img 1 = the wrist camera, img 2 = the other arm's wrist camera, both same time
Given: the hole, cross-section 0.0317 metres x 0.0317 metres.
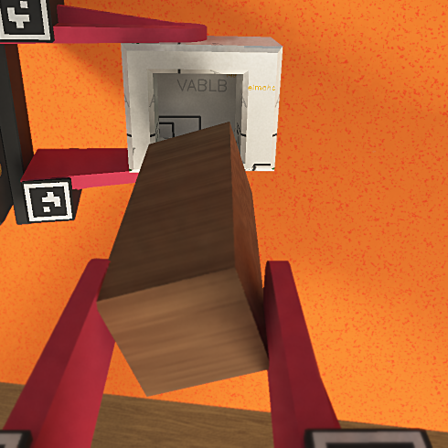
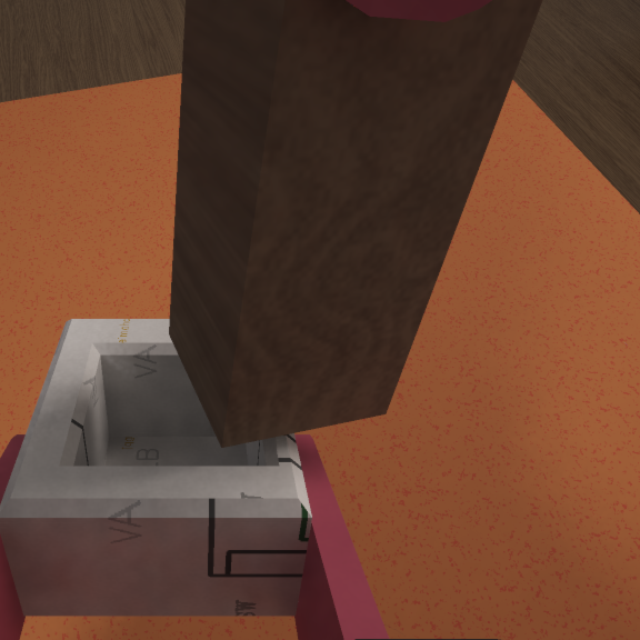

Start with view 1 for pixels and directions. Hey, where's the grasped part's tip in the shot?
[202, 169]

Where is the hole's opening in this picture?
[198, 118]

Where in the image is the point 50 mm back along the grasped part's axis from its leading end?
[194, 251]

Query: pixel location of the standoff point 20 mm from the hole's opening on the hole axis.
[200, 136]

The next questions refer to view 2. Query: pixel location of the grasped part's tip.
[270, 371]

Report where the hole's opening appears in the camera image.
[172, 396]

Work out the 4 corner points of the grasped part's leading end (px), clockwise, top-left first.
[168, 334], [306, 315], [385, 414], [221, 448]

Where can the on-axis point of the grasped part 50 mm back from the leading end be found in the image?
[326, 81]

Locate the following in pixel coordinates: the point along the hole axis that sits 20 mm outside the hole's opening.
[170, 302]

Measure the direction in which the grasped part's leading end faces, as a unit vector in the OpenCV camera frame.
[-0.07, 0.80, 0.60]

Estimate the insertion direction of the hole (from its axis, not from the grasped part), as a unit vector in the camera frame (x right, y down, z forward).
[0.00, 0.84, 0.55]

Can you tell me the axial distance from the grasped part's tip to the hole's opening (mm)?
5 mm

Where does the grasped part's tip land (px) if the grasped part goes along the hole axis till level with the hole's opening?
[268, 392]

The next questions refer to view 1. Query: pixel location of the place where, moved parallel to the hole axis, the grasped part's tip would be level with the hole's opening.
[201, 164]

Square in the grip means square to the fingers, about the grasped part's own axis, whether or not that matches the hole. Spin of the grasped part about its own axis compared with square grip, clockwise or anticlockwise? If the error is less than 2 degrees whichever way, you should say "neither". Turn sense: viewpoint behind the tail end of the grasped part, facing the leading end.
Anticlockwise

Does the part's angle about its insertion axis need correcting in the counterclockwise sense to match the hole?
No.

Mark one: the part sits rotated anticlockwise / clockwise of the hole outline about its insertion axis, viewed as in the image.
anticlockwise

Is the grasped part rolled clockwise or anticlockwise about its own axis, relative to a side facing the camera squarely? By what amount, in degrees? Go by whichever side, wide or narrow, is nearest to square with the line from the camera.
Anticlockwise, 23 degrees

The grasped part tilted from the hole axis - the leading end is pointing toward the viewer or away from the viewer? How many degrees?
Toward, 4 degrees

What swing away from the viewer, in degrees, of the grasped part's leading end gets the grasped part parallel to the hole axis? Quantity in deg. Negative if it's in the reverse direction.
4

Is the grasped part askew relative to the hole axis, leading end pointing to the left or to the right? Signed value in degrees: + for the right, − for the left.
4

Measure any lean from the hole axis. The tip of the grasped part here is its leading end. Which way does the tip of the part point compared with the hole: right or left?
Right

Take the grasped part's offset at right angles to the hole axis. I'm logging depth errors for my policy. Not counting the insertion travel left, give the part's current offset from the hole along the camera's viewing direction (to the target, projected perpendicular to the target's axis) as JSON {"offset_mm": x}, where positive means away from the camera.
{"offset_mm": 18}

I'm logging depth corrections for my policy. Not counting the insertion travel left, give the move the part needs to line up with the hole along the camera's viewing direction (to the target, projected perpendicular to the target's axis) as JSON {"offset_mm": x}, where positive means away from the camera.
{"offset_mm": -18}

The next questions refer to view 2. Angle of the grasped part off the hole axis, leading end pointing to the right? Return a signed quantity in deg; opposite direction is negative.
-4

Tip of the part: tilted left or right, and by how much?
Left by 4°
